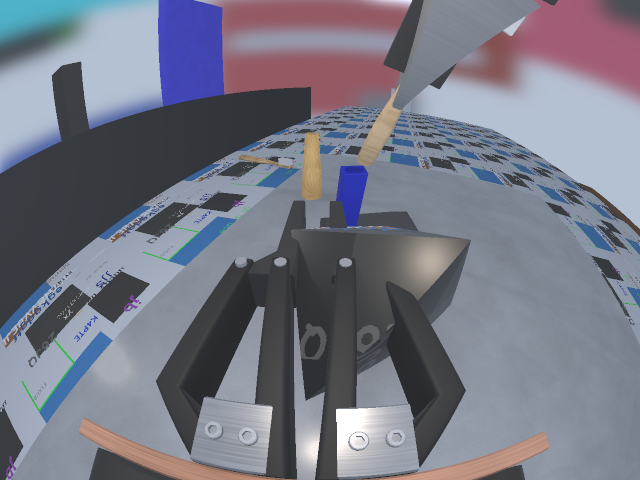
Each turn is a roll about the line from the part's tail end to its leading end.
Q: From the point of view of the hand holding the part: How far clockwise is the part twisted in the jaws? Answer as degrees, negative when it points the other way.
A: 0
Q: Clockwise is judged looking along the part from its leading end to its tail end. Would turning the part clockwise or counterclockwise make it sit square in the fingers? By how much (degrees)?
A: 0°
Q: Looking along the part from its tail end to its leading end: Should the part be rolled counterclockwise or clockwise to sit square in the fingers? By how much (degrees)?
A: 0°
